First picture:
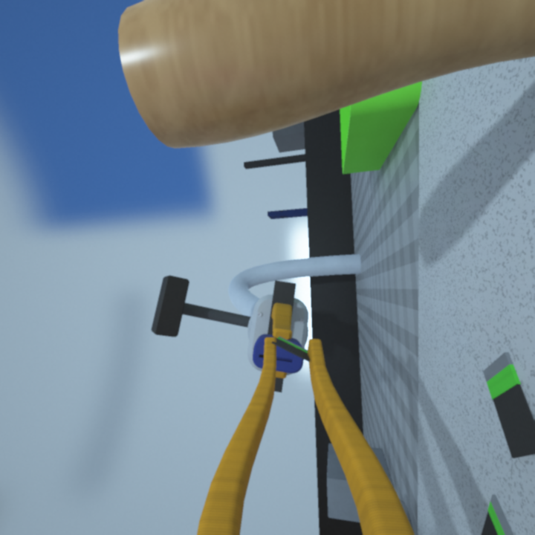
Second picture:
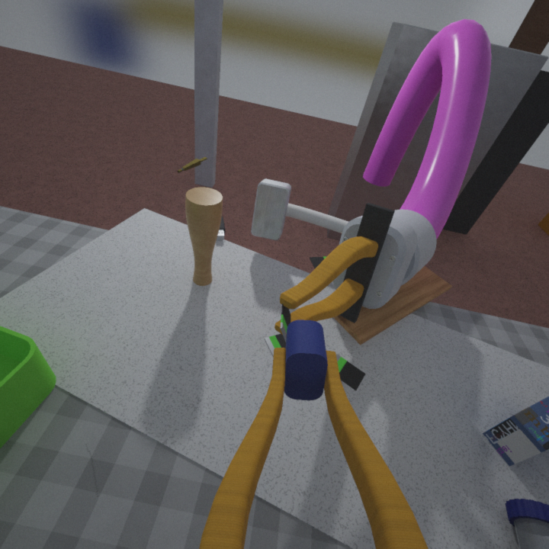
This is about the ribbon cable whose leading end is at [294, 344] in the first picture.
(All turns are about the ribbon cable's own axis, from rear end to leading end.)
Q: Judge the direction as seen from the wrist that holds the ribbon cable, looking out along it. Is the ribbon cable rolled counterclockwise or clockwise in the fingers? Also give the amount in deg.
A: 23° clockwise
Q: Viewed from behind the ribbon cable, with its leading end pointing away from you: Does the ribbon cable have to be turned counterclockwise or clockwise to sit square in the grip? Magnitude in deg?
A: 23° counterclockwise
